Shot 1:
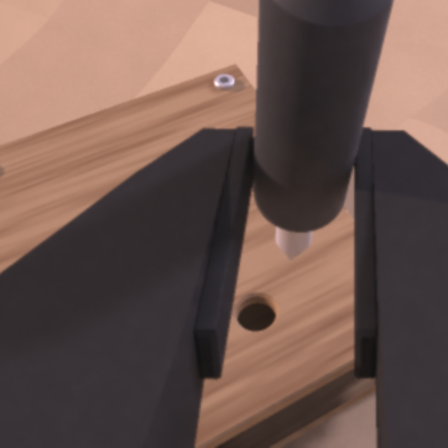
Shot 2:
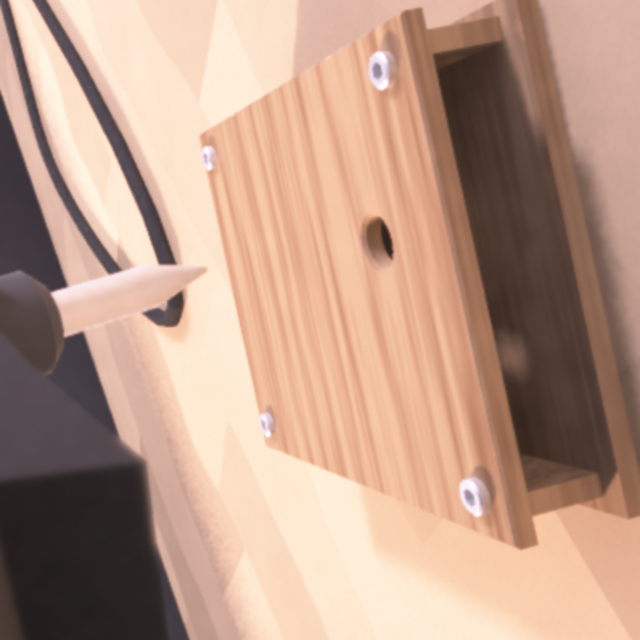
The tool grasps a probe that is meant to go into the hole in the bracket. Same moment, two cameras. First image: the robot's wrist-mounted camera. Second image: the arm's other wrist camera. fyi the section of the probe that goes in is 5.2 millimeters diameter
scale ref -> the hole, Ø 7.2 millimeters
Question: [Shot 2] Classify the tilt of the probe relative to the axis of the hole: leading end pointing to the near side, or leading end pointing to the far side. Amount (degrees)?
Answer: Far side, 13°
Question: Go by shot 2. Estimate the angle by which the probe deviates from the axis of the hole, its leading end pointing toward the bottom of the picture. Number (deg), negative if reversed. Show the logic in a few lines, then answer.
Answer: Leading end at [205, 269]
20 mm back along its center line: [56, 315]
If it were straight, that would be at [44, 304]
The difference has a component of 12.8 px toward the bottom of the picture
At about 8.71 px/mm, that's 12.8 / 8.71 = 1.5 mm
Its back end leans asin(1.5 / 20) = 4° that way, so its leading end points toward the top of the picture
Answer: -4
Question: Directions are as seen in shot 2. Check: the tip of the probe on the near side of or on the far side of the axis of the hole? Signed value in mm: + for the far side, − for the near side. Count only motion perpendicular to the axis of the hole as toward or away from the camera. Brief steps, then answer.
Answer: Shot 2: leading end at [205, 269], hole at [376, 242]
Shot 1: leading end at [290, 257], hole at [256, 312]
Let g be the gap along the axis, d the offset away from shot 2's camera, and s the offset downward in shot 2
s ≈ -1.5 mm
In shot 2 it looks 19.6 mm out along the axis: 0.89 g + 0.47 d = 19.6
In shot 1 it looks 7.5 mm out along the axis: 0.52 g + 0.76 d - 0.39 s = 7.5
Solving: g = 27.0 mm, d = -9.3 mm
Answer: -9.3
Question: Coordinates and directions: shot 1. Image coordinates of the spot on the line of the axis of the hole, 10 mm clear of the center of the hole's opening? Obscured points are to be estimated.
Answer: [254, 280]
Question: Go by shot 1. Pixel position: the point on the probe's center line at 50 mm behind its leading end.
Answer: [316, 69]
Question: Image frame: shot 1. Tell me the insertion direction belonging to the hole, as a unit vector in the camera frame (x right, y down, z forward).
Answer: [-0.08, 0.71, 0.70]
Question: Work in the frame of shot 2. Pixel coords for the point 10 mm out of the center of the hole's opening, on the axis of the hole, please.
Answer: [307, 258]
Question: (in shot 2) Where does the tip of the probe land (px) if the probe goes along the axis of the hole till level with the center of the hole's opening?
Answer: [410, 223]
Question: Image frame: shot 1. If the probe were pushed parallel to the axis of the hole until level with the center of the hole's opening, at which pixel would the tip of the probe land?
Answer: [290, 348]
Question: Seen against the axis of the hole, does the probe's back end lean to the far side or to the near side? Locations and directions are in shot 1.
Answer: Near side
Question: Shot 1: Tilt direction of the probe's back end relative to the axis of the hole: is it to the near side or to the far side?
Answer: Near side
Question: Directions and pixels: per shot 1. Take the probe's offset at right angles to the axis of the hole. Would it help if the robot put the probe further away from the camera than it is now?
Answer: Yes
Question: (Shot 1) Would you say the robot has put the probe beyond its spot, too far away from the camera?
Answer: No
